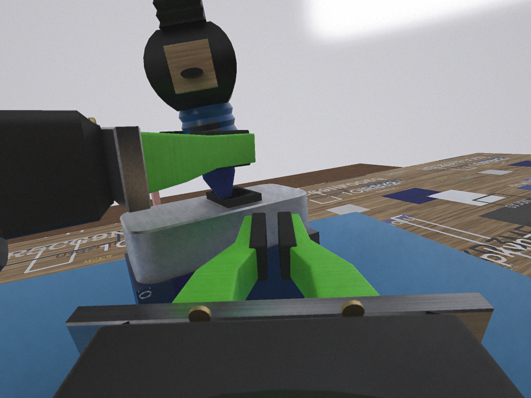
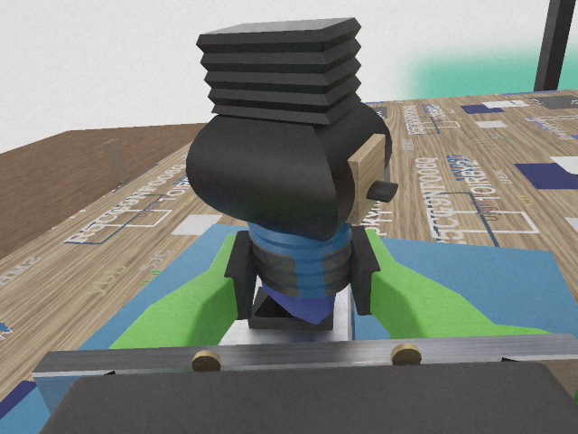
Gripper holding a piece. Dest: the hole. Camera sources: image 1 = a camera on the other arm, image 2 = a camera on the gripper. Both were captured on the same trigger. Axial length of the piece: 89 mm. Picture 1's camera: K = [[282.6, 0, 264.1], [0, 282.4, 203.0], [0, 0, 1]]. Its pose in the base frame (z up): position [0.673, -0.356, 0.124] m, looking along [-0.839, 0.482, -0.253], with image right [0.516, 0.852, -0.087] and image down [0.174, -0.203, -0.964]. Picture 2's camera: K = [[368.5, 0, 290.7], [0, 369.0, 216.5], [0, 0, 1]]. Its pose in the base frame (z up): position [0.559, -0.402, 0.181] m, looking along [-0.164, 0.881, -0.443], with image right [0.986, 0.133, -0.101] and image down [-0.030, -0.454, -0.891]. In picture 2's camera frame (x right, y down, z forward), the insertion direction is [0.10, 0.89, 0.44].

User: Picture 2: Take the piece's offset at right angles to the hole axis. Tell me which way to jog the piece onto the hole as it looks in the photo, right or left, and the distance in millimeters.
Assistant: Left, 5 millimeters

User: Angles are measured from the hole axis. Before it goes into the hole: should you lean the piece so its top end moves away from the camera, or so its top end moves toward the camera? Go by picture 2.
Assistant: away

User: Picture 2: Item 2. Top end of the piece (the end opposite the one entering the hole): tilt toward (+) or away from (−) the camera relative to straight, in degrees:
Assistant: 6°

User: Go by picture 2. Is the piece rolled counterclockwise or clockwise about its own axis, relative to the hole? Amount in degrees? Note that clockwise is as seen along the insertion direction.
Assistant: Clockwise, 24°

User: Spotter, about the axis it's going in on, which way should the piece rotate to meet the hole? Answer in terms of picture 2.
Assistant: Counterclockwise

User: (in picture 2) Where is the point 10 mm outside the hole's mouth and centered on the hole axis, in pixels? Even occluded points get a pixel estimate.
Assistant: (289, 280)

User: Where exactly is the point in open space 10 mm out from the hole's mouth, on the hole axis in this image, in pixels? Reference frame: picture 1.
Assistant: (229, 173)

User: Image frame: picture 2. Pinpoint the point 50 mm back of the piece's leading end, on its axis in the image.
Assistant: (293, 186)

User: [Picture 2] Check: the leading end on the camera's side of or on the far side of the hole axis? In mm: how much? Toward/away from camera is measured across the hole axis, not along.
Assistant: Camera's side, 8 mm

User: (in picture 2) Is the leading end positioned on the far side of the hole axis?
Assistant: No

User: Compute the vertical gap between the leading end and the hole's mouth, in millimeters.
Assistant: 1 mm

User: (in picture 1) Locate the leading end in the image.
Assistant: (225, 195)

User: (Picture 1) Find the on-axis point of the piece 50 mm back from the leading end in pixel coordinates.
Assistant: (200, 89)

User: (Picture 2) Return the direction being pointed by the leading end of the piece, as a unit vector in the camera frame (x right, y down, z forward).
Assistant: [0.10, 0.83, 0.54]

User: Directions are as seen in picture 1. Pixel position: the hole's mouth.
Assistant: (232, 192)

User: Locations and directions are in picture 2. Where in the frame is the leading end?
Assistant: (308, 313)

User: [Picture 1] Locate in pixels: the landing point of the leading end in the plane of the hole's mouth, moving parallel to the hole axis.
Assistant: (225, 196)

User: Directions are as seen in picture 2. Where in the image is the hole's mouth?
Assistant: (292, 302)

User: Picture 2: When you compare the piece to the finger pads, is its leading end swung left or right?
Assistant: Right

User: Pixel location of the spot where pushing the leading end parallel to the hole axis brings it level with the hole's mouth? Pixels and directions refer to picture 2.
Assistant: (308, 315)

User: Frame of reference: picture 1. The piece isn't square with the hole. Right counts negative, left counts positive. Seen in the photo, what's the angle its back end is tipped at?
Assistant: 6°

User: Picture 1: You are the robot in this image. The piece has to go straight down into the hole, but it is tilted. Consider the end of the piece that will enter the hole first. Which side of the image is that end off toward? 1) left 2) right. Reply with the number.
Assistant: 2
